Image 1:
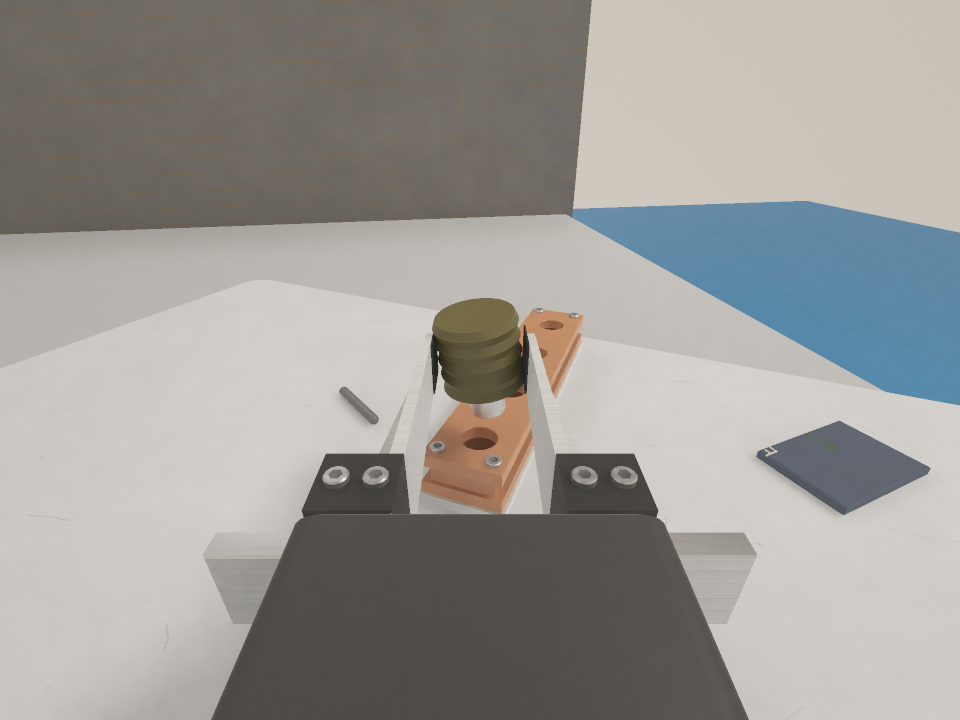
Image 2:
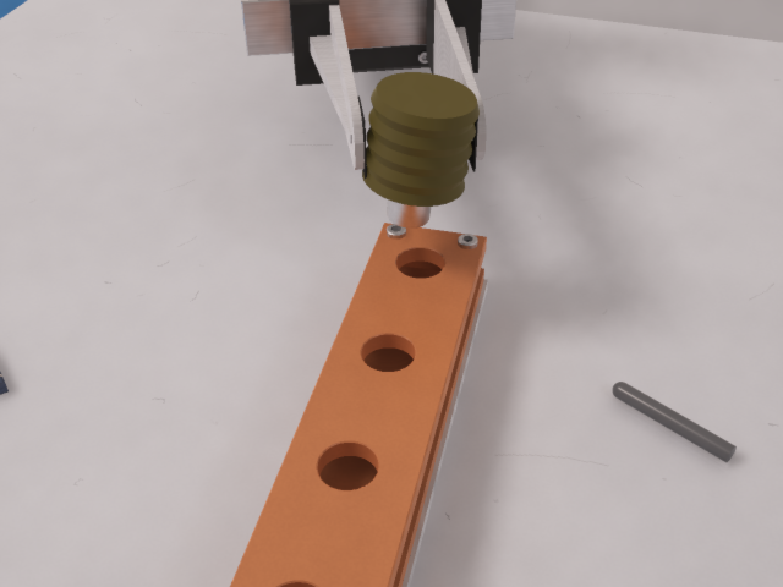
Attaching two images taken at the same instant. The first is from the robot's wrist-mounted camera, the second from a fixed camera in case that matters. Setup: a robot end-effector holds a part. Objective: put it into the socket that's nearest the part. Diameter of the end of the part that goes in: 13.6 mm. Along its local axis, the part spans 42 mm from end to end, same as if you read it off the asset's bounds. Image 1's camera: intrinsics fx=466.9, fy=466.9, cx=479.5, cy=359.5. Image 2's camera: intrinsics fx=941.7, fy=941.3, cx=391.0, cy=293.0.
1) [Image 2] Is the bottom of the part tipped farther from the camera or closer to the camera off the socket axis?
closer

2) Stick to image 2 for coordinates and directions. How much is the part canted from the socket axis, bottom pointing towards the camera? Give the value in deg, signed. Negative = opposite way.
3
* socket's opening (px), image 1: (479,437)
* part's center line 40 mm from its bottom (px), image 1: (474,318)
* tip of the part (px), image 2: (407,216)
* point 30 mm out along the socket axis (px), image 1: (479,375)
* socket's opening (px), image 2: (420,262)
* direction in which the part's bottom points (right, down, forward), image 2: [-0.12, 0.79, 0.61]
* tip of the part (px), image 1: (488,409)
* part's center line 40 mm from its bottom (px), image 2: (426,99)

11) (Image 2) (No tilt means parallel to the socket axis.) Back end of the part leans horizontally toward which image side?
Right

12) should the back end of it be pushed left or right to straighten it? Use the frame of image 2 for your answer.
left
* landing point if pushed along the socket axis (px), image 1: (488,441)

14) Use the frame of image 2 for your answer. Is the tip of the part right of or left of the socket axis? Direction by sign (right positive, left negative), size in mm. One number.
-4.2

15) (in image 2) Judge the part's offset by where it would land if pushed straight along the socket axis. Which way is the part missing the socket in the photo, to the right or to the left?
It's missing it to the left.
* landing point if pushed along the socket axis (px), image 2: (407,257)

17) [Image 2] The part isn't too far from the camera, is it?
Yes, it is.

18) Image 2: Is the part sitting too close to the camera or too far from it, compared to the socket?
Too far
